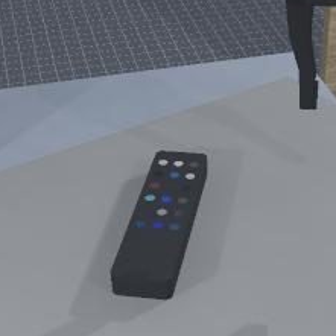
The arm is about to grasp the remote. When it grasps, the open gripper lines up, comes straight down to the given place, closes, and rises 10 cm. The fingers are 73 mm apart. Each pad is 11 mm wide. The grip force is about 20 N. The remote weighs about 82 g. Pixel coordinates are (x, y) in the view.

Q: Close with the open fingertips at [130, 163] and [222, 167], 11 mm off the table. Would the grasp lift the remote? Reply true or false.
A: true
